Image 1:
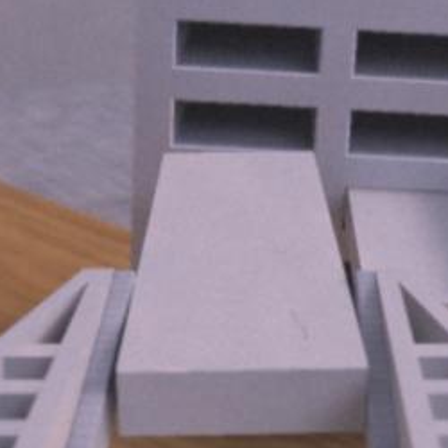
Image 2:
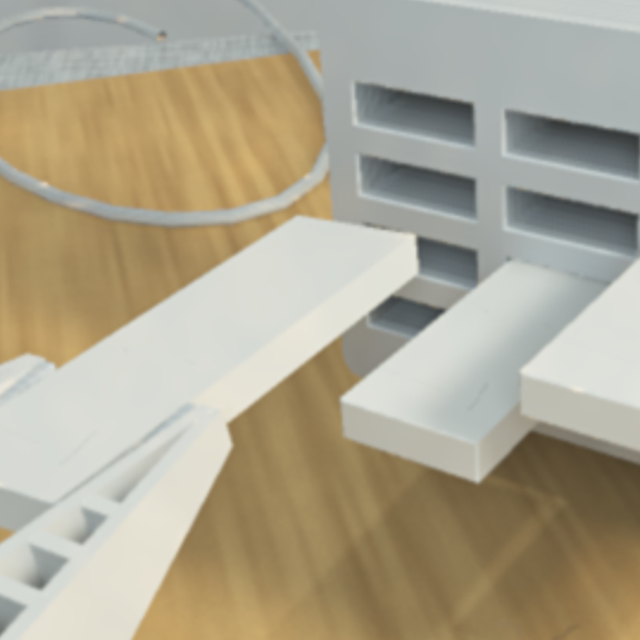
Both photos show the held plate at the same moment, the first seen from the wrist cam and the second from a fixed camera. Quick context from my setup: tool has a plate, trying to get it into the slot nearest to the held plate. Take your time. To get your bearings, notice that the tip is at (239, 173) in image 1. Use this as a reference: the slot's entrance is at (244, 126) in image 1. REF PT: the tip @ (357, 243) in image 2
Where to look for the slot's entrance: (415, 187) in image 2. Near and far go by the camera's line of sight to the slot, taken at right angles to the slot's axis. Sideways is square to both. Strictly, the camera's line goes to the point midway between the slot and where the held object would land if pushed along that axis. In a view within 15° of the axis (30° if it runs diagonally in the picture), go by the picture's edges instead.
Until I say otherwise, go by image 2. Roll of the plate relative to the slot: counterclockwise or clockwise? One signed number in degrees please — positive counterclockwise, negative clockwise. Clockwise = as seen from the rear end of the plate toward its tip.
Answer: 3
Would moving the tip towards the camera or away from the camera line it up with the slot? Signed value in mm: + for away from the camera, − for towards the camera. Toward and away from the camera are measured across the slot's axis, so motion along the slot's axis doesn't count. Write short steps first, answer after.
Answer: Image 2: tip at (357, 243), slot at (415, 187)
Image 1: tip at (239, 173), slot at (244, 126)
Let g be the gap along the axis, d the offset away from image 2's camera, and s the offset downward in image 2
s ≈ 2.1 mm
In image 2 it looks 11.9 mm out along the axis: 0.65 g + 0.76 d - 0.01 s = 11.9
In image 1 it looks 0.1 mm across the axis (right is positive): -0.72 d + 0.69 s = 0.1
Solving: g = 16.1 mm, d = 1.9 mm
So: -1.9
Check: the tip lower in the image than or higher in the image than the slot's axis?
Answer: lower
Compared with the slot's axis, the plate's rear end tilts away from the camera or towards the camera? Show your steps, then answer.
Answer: Tip at (357, 243)
50 mm back along its center line: (137, 399)
If it were straight, that would be at (126, 401)
The difference has a component of 10.3 px towards the camera
At about 4.76 px/mm, that's 10.3 / 4.76 = 2.2 mm
Its rear end leans asin(2.2 / 50) = 3° that way, so its tip points away from the camera
So: towards
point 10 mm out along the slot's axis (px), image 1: (241, 143)
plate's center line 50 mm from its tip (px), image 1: (241, 298)
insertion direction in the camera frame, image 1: [0.00, -0.28, 0.96]
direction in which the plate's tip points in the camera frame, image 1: [-0.04, -0.26, 0.96]
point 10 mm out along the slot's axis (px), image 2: (379, 211)
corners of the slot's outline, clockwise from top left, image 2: (357, 154), (474, 179), (475, 221), (360, 194)
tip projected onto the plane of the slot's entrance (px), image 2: (415, 203)
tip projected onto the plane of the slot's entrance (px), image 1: (242, 144)
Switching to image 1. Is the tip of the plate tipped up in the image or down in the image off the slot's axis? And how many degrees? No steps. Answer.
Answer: down, 1 degree
